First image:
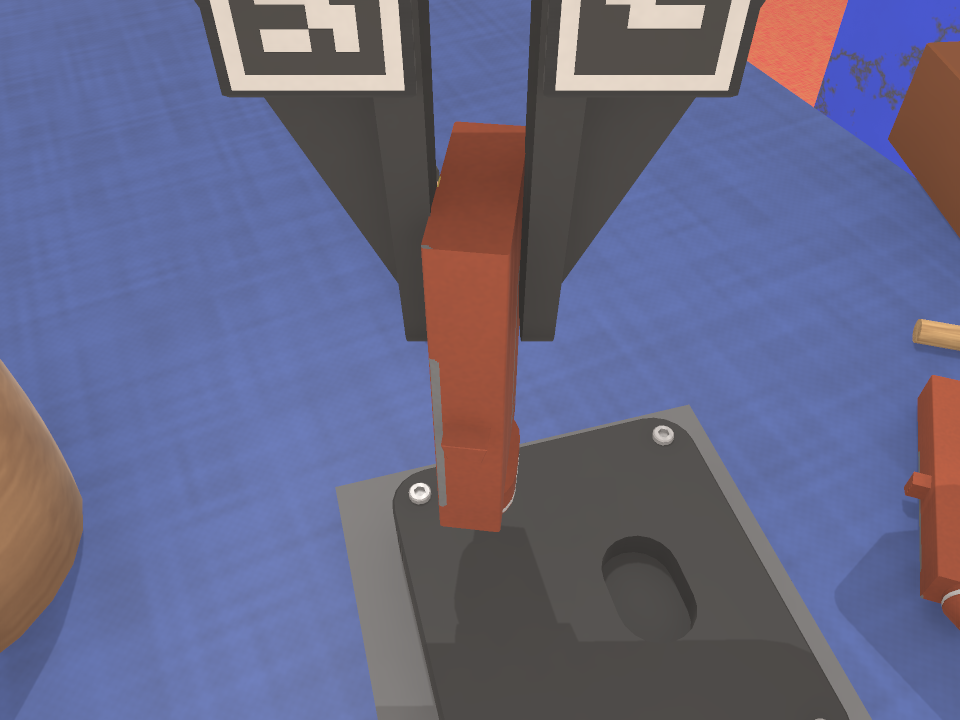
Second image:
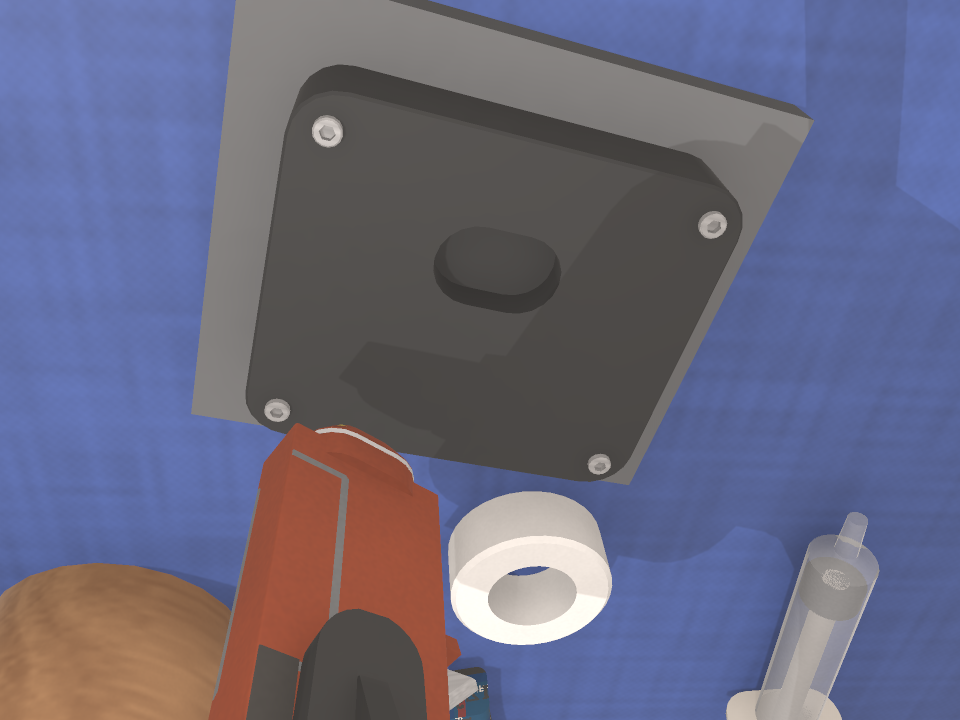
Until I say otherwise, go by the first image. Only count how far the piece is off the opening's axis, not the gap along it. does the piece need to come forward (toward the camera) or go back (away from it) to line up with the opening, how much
forward, 3.8 mm
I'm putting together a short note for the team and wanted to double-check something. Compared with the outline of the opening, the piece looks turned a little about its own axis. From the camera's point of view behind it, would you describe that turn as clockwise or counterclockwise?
Clockwise
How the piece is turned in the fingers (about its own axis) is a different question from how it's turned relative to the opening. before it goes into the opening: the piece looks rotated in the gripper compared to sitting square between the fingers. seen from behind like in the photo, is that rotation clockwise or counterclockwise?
clockwise
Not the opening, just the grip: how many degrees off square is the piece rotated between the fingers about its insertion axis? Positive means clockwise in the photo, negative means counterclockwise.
7°
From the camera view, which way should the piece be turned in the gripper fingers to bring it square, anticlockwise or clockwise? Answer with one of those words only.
anticlockwise
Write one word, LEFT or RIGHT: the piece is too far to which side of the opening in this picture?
LEFT
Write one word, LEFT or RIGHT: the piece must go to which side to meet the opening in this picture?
RIGHT
